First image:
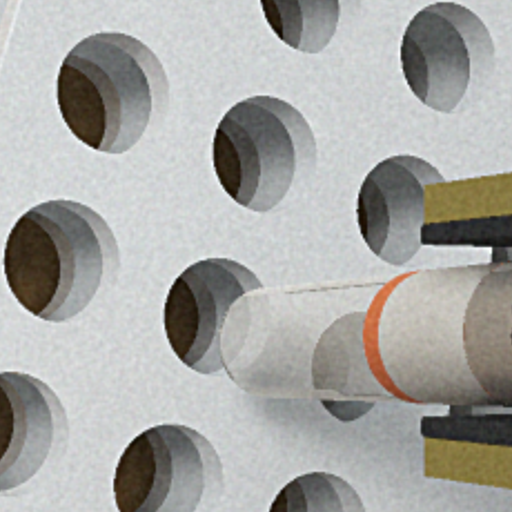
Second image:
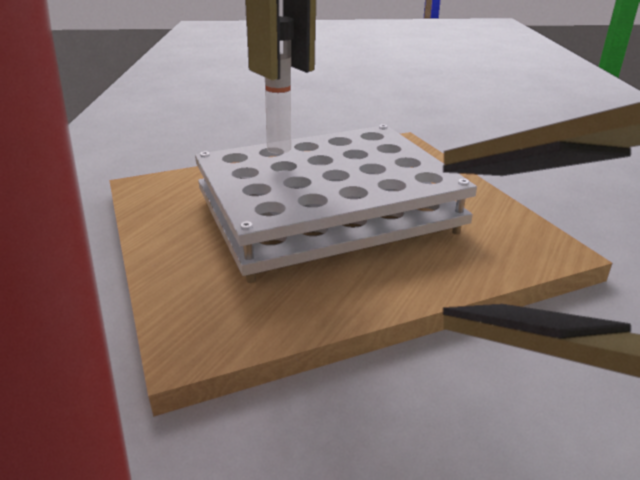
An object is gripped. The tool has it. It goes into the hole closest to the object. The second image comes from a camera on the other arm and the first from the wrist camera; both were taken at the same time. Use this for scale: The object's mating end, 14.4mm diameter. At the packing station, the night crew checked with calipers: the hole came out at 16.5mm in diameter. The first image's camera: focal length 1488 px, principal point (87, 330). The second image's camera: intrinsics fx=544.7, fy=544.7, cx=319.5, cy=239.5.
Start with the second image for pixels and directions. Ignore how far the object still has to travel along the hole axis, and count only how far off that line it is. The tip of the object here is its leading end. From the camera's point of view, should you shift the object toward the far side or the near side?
The far side

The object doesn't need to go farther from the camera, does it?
Yes, it does.

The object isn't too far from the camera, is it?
No, it isn't.

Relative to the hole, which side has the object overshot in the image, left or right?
Left

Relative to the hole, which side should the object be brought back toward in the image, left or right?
Right

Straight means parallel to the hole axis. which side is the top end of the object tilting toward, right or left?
right

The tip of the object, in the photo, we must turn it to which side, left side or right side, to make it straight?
right
